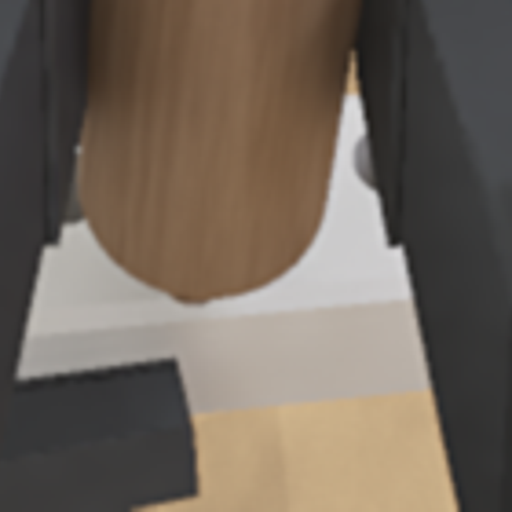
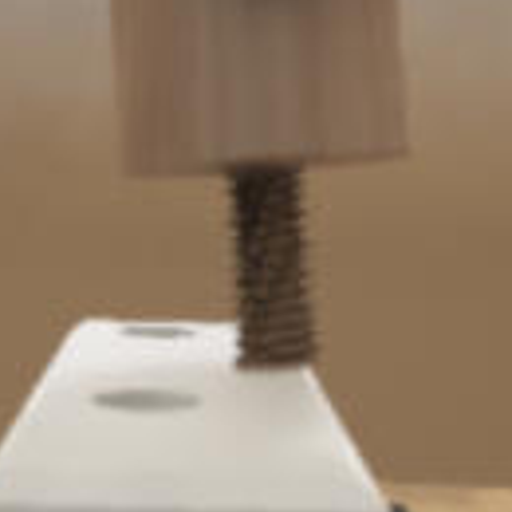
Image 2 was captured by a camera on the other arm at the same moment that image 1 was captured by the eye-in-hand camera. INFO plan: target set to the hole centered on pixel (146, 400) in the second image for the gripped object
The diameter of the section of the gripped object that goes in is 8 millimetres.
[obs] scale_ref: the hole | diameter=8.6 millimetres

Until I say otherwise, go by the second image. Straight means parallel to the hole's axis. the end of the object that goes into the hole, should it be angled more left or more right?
left
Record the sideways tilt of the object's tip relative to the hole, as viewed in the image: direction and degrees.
Right, 5°
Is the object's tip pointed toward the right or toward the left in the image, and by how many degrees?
Toward the right, 5°
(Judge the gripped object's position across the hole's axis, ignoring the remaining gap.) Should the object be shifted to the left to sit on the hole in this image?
Yes
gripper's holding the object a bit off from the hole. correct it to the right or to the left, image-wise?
to the left
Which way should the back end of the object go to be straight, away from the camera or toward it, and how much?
Toward the camera, 4 degrees.
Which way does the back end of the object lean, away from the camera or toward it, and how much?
Away from the camera, 4 degrees.
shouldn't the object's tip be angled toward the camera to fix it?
no
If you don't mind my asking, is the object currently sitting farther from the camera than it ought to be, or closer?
farther
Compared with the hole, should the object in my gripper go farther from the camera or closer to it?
It should go closer to the camera.
